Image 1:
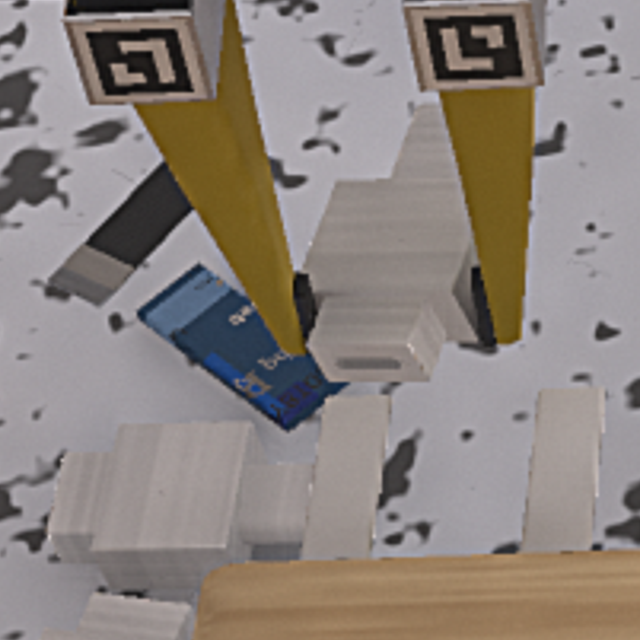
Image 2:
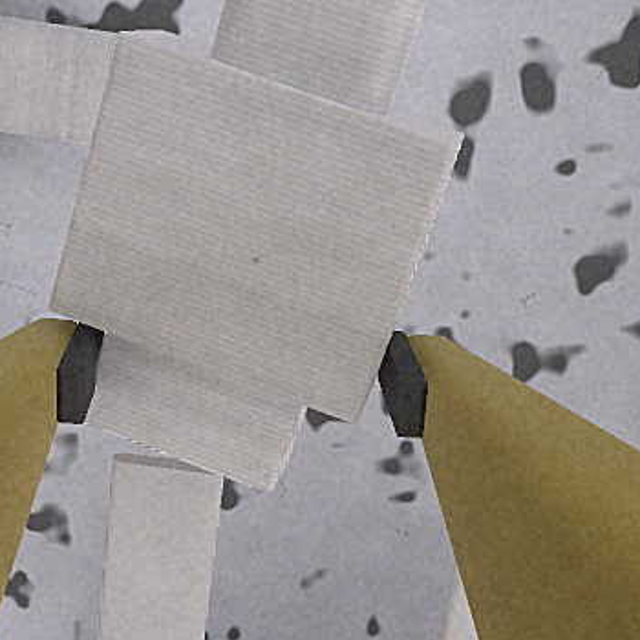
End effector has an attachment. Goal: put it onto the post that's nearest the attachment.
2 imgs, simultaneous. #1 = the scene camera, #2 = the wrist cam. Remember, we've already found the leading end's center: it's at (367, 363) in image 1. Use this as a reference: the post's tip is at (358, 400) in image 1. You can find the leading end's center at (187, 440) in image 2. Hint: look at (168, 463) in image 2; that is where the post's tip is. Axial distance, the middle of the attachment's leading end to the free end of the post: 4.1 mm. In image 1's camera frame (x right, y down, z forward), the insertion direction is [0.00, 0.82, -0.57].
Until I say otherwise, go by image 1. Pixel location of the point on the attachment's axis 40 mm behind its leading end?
(439, 170)

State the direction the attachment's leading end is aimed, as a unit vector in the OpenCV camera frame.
[-0.18, 0.82, -0.54]

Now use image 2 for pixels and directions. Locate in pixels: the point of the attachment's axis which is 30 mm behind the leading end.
(289, 116)

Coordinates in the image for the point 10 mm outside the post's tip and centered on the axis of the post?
(178, 363)

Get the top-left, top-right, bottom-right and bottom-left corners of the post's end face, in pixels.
(115, 451), (224, 465), (222, 475), (111, 461)

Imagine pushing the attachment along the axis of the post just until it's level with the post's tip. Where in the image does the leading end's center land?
(183, 482)

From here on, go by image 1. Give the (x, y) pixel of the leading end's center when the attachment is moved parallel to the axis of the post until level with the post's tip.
(364, 384)

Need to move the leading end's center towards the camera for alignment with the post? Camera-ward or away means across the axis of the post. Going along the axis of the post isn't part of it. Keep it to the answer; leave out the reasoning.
No

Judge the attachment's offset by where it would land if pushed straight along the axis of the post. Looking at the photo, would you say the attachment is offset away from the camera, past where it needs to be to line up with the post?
No

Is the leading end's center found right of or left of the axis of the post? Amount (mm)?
Right, 1 mm

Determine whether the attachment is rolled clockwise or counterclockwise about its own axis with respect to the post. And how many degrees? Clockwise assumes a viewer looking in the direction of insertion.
Clockwise, 9 deg

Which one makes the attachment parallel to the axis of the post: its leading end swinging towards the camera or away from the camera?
Towards

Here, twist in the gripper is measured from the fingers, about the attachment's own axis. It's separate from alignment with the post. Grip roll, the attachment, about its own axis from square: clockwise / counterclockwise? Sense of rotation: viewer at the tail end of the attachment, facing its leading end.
Clockwise

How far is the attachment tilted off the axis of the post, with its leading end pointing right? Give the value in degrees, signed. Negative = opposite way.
-10

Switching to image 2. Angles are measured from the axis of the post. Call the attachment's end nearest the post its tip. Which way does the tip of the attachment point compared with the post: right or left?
Left

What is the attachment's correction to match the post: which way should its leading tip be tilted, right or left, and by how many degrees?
Right, 10 degrees
